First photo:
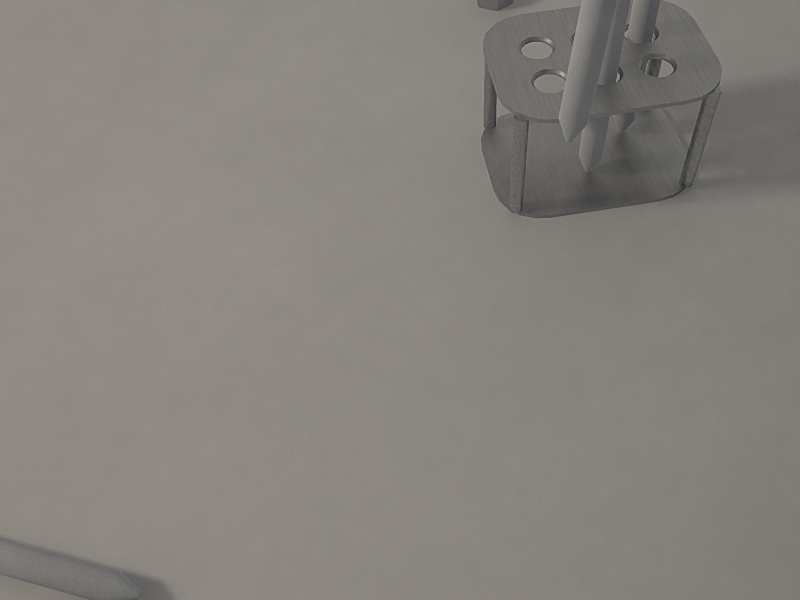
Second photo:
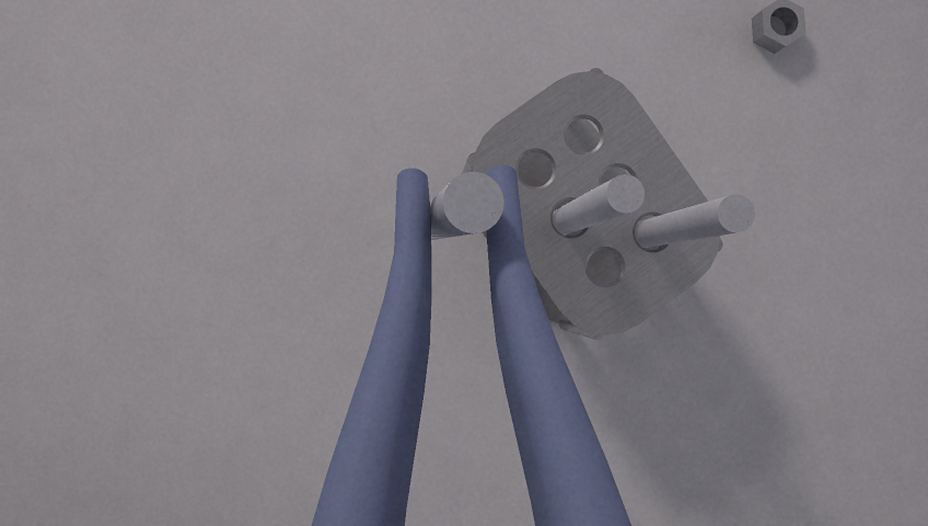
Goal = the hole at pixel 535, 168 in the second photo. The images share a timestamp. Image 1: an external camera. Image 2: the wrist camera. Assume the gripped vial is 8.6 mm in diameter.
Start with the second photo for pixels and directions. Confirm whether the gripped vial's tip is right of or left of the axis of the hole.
left
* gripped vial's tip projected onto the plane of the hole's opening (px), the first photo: (566, 161)
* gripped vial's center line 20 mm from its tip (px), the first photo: (581, 83)
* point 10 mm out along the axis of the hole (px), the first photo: (552, 55)
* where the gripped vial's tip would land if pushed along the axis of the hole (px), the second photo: (425, 228)
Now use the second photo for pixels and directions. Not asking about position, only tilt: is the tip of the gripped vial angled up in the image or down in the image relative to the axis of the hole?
up
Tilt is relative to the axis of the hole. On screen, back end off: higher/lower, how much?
Lower, 3°
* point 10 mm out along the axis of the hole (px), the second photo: (541, 162)
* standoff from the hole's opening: 8.6 mm
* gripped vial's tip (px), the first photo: (569, 139)
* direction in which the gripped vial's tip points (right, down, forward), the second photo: [-0.12, -0.02, 0.99]
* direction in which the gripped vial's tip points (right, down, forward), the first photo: [-0.01, 0.62, 0.79]
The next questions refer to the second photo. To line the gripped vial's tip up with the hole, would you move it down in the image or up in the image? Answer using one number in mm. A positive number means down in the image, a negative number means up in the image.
-18.0
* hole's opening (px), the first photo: (550, 80)
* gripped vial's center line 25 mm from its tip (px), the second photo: (432, 222)
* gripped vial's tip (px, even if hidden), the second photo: (426, 225)
